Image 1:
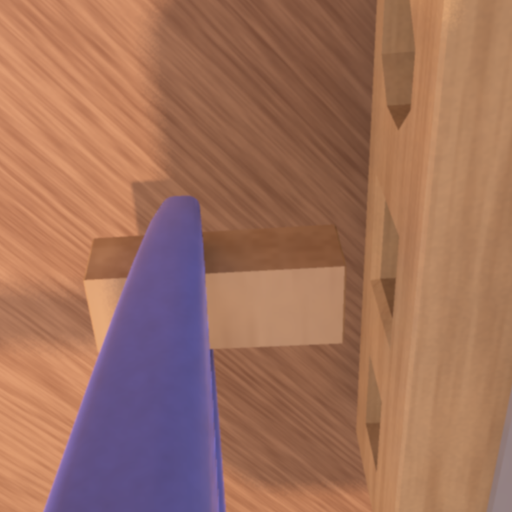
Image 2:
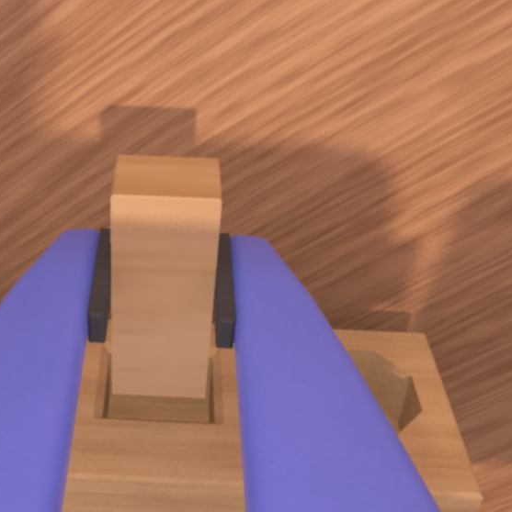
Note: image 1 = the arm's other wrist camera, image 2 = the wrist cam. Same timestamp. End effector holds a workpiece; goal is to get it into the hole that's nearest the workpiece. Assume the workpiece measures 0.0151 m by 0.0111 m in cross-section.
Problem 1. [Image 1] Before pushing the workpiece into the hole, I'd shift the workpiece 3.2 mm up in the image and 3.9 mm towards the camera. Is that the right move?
No. That move goes the wrong way. Shift the workpiece 3.2 mm up in the image and 3.9 mm away from the camera. Then slide it straight in.
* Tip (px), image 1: (340, 283)
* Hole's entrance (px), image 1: (383, 261)
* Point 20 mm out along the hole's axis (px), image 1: (259, 267)
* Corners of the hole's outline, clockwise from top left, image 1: (377, 185), (396, 239), (389, 337), (371, 279)
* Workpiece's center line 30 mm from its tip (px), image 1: (152, 292)
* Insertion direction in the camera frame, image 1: [0.99, -0.06, -0.09]
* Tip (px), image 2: (159, 371)
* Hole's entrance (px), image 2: (159, 380)
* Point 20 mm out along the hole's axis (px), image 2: (163, 296)
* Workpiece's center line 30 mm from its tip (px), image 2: (165, 228)
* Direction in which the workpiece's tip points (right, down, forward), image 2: [-0.02, 0.84, 0.55]
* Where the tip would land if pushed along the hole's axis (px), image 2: (158, 402)
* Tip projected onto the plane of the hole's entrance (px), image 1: (389, 280)
